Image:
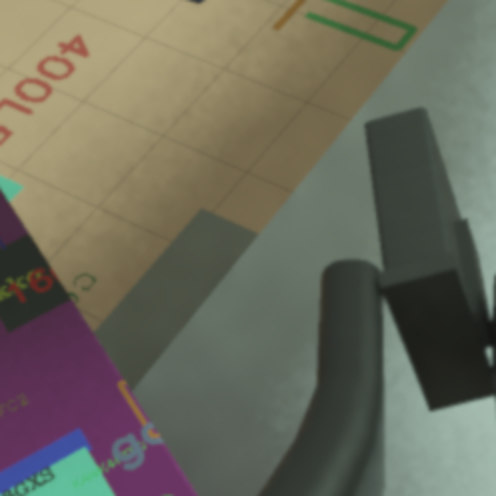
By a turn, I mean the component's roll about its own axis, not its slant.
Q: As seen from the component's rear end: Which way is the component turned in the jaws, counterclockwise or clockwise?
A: counterclockwise
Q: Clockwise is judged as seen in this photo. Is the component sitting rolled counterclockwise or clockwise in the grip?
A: counterclockwise
